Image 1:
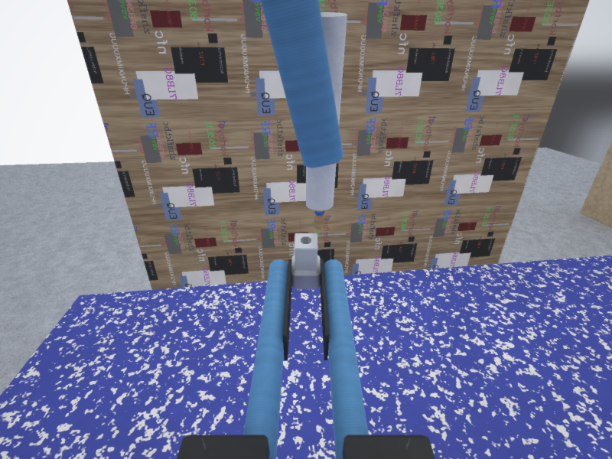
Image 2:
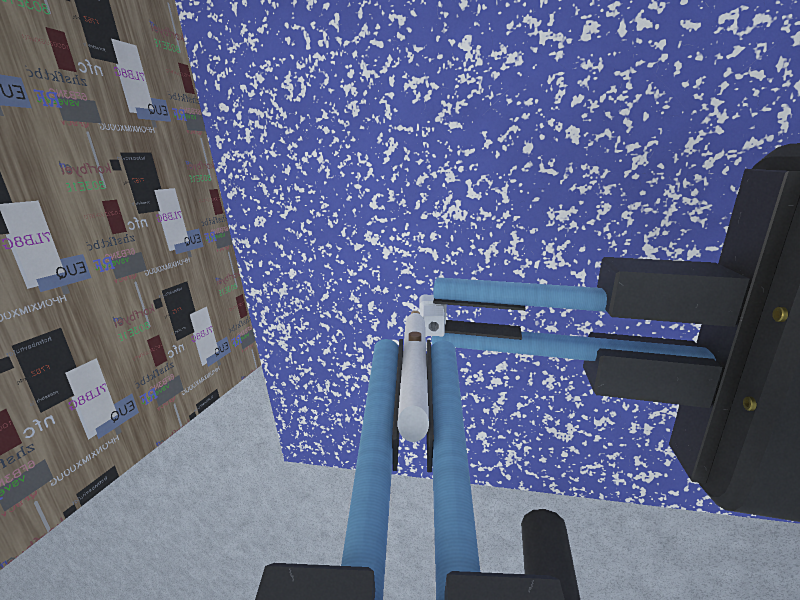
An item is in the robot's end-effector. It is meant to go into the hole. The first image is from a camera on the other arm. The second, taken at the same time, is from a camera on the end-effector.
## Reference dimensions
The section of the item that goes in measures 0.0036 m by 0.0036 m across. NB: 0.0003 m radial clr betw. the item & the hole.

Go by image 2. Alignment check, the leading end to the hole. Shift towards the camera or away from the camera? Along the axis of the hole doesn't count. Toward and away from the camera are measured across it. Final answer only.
away

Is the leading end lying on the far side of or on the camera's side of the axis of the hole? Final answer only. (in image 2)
camera's side

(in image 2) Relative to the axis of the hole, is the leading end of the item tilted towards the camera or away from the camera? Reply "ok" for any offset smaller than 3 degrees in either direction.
ok

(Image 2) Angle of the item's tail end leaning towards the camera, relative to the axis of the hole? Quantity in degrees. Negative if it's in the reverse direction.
0

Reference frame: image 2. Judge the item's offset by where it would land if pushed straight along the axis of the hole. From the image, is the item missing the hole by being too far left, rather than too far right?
Yes

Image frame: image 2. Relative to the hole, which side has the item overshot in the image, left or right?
Left
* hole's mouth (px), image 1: [305, 240]
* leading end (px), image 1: [318, 227]
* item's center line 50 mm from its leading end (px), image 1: [323, 99]
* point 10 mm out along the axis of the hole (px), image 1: [305, 220]
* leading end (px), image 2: [415, 314]
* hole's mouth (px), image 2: [433, 326]
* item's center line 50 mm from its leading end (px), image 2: [414, 378]
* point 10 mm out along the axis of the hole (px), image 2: [434, 336]
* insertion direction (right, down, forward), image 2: [0.05, -0.33, 0.94]
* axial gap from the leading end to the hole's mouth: 0.2 mm
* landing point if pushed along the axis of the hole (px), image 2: [415, 314]
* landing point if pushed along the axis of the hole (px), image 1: [318, 227]

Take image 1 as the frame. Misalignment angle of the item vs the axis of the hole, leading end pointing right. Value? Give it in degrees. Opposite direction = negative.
0

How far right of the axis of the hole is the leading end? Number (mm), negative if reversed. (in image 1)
4.9
